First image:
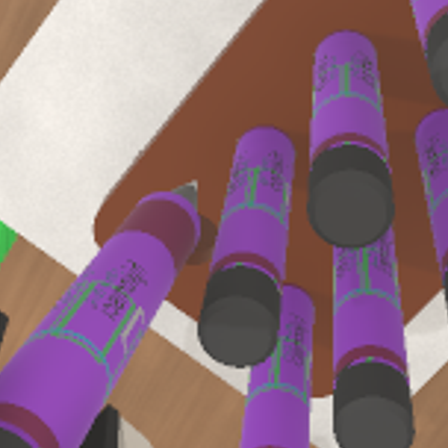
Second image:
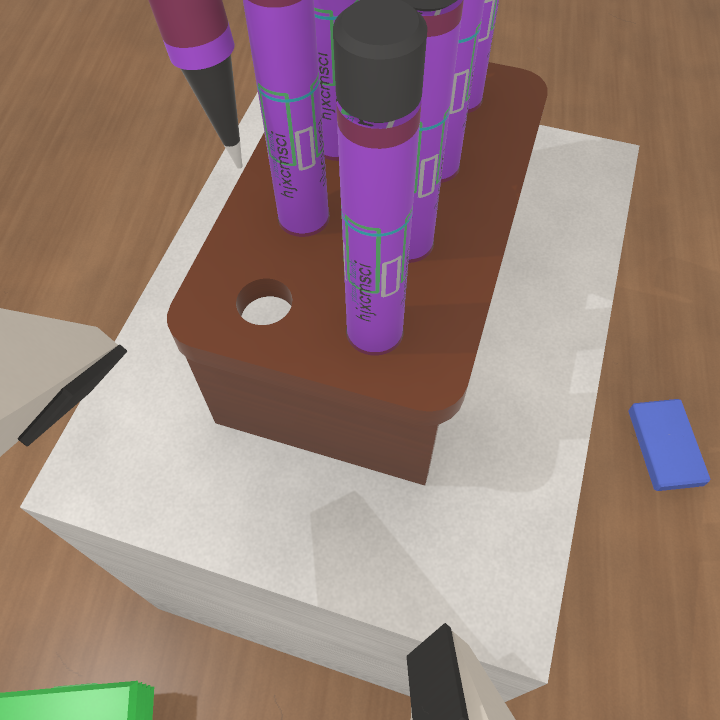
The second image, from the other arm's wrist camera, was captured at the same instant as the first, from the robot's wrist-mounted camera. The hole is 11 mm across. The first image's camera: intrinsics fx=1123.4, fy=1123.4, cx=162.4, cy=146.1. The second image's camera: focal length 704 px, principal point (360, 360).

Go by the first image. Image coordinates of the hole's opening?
(191, 239)
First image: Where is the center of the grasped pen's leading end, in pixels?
(194, 183)
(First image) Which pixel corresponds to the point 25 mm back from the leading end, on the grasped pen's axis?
(163, 228)
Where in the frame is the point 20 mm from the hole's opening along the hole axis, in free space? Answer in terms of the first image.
(178, 289)
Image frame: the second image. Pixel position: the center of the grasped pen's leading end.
(239, 166)
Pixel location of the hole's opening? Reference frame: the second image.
(264, 301)
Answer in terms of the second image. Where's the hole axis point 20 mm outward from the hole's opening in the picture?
(249, 234)
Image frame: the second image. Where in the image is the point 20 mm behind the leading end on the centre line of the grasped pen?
(208, 70)
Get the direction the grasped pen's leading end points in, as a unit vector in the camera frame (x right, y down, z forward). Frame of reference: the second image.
[0.12, 0.57, 0.81]
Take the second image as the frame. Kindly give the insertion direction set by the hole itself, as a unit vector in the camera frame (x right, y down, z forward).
[0.01, 0.50, 0.87]
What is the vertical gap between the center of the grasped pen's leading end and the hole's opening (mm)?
17
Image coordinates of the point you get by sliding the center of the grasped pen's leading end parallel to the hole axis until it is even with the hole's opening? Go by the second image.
(252, 227)
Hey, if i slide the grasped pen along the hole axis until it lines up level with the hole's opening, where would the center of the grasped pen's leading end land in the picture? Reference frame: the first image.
(205, 146)
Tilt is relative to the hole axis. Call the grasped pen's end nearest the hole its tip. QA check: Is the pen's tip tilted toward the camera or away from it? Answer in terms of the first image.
The tip is tilted 6.0° away from the camera.
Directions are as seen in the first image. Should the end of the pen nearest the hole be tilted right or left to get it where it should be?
left
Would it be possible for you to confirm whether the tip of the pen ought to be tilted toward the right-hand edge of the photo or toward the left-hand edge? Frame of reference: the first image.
It ought to be tilted toward the left-hand edge.
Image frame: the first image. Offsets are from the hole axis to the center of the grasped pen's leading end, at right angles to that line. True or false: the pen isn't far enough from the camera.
True
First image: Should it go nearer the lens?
No
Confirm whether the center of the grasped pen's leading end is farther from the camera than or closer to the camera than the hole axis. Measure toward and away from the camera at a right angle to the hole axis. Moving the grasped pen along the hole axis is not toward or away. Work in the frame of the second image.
Farther
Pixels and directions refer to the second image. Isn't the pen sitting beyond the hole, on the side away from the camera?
Yes
